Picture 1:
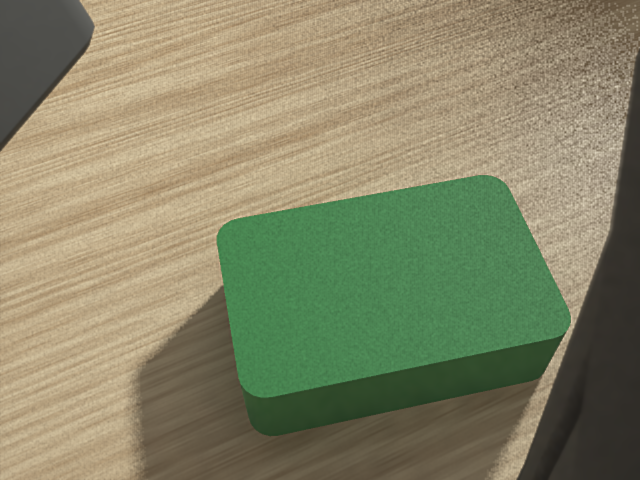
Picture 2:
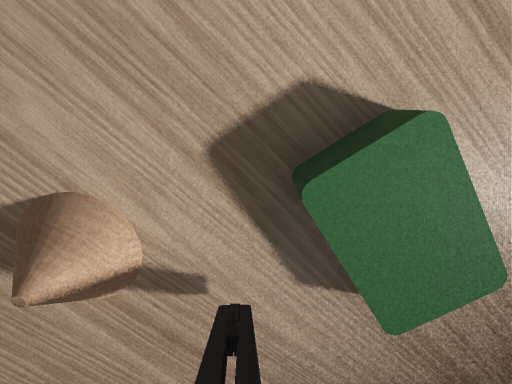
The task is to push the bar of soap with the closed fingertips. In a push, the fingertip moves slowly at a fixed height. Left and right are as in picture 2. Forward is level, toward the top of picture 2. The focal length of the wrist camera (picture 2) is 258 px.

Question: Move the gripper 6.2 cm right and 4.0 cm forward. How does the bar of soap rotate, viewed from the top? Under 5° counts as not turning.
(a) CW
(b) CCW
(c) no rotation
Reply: c

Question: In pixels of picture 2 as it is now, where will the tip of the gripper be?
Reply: (376, 237)

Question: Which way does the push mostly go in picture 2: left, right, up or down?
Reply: right

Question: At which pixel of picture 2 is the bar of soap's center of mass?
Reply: (394, 225)

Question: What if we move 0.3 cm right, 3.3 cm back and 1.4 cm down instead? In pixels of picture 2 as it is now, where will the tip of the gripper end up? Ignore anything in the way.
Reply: (243, 339)

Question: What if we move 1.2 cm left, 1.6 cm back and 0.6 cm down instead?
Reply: (213, 326)
